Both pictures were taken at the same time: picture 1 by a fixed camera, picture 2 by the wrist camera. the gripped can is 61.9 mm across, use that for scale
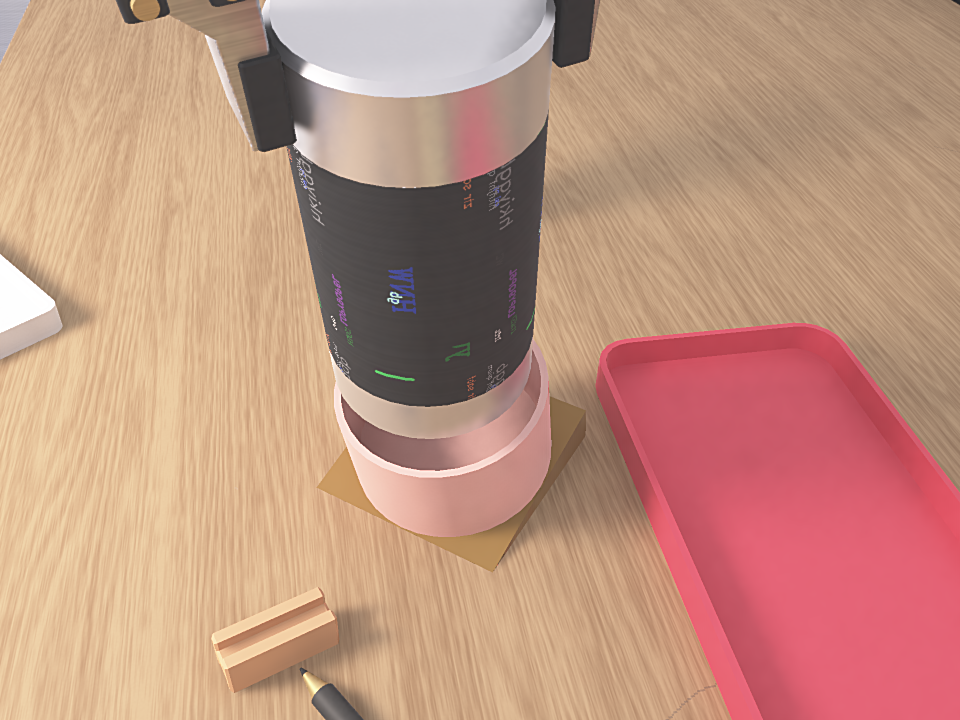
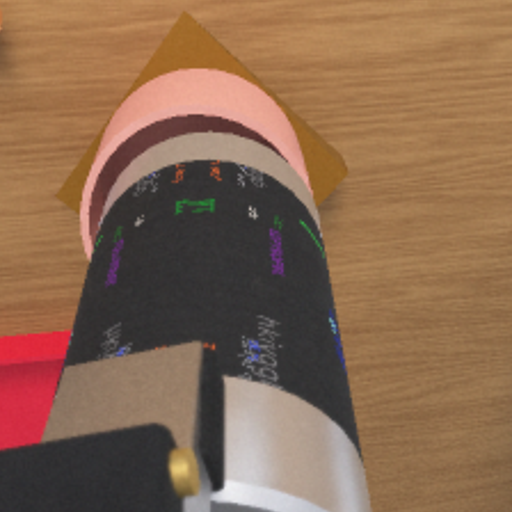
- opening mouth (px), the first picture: (440, 384)
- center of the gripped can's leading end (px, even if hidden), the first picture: (432, 359)
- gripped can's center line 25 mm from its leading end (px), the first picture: (429, 307)
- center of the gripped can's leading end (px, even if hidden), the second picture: (210, 242)
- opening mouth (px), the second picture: (198, 233)
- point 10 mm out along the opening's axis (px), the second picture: (197, 247)
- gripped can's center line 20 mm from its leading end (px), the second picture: (209, 280)
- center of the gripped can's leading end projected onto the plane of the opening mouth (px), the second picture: (211, 230)
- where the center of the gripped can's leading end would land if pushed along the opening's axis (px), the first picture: (436, 375)

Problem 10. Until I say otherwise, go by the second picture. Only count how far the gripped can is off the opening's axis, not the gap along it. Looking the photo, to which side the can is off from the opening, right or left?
Right

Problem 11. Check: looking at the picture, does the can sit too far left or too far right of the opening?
Too far right

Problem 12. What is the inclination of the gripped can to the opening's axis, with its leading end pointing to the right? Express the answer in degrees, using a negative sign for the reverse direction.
1

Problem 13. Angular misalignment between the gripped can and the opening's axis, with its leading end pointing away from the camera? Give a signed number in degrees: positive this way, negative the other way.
-5

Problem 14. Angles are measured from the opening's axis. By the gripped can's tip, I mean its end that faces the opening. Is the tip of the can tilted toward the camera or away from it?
toward

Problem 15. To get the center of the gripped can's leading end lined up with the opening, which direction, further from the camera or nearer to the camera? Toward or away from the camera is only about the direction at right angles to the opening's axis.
further

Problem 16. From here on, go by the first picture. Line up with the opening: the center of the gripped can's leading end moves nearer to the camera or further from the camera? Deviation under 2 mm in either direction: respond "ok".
nearer

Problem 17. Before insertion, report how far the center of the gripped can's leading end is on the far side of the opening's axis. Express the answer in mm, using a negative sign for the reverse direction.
3.7
